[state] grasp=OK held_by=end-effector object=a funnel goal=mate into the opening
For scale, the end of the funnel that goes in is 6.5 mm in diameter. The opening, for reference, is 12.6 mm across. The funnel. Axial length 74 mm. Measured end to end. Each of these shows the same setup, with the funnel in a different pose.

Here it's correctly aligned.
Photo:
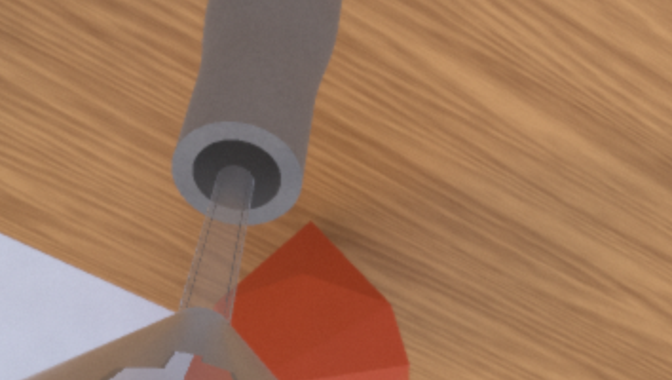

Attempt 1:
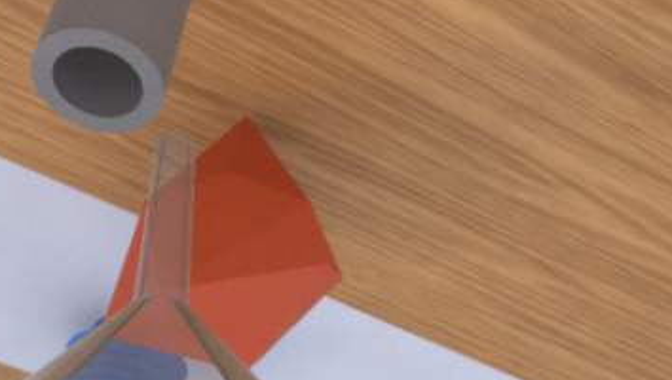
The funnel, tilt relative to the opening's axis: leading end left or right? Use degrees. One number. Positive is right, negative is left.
-6

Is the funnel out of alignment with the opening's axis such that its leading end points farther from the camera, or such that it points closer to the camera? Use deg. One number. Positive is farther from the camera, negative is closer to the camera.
2
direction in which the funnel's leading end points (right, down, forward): [-0.01, -0.80, 0.60]

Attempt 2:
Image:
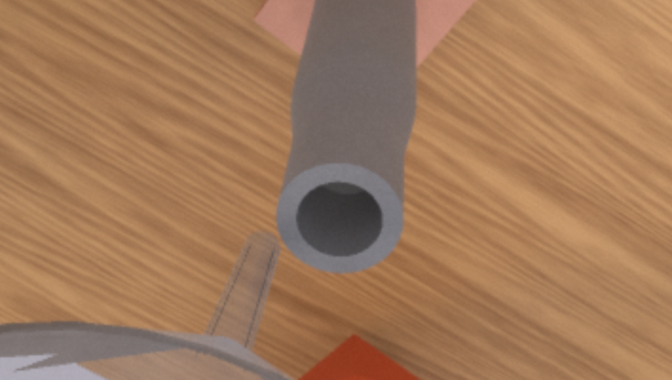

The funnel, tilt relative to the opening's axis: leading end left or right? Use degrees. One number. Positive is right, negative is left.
3

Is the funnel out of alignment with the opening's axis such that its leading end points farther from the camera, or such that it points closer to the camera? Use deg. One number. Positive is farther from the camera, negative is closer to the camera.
1
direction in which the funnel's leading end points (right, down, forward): [0.15, -0.54, 0.83]

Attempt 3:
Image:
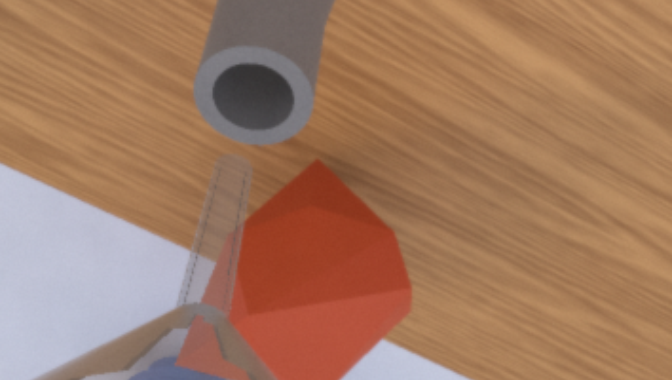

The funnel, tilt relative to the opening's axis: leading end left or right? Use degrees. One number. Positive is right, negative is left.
0

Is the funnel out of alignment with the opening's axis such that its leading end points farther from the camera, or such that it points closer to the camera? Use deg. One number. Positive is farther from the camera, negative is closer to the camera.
0
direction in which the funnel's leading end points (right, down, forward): [0.10, -0.75, 0.66]

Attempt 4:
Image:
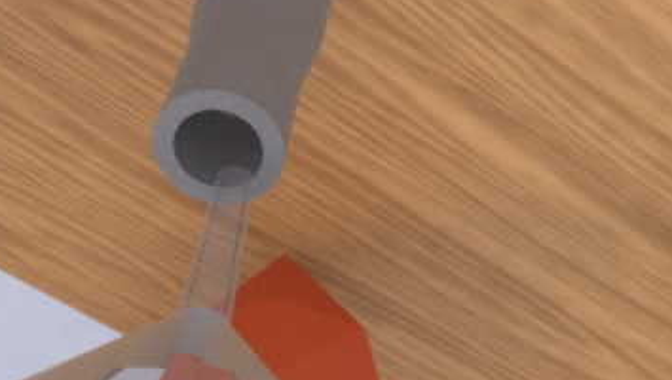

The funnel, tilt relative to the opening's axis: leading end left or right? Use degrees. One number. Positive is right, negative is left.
-2

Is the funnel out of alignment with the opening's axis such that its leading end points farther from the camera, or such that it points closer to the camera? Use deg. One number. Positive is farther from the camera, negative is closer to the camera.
-5
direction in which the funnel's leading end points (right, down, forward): [0.10, -0.72, 0.69]

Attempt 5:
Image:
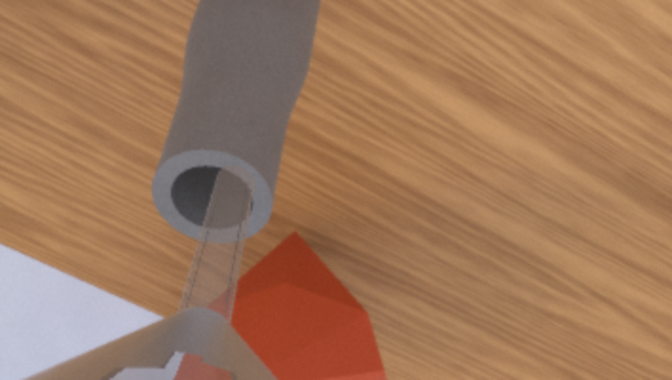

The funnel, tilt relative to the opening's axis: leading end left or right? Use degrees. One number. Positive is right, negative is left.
0

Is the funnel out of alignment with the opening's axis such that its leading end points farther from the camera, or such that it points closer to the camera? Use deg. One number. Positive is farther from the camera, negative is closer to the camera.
0
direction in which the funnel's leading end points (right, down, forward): [0.10, -0.72, 0.69]
